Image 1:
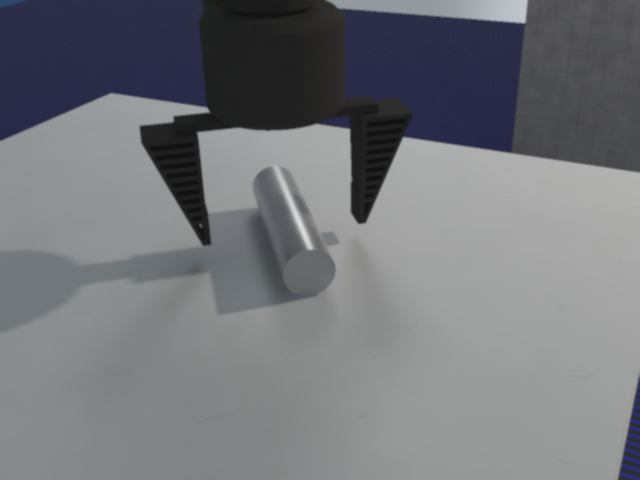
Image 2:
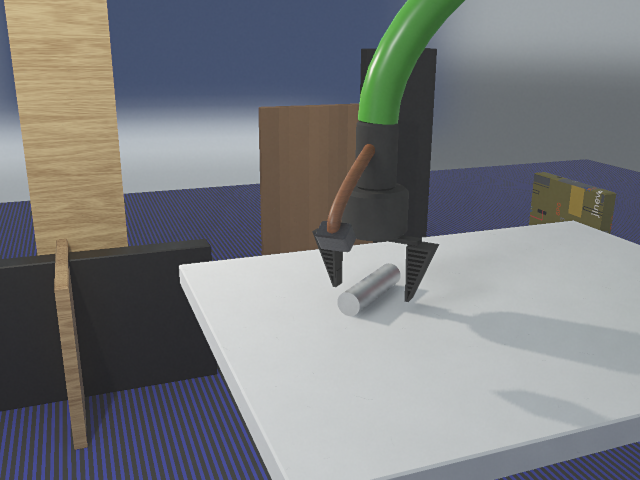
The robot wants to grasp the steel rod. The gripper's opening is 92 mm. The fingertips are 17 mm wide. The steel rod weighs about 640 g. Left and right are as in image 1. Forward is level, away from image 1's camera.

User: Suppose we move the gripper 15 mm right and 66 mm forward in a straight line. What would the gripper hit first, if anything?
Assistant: Nothing
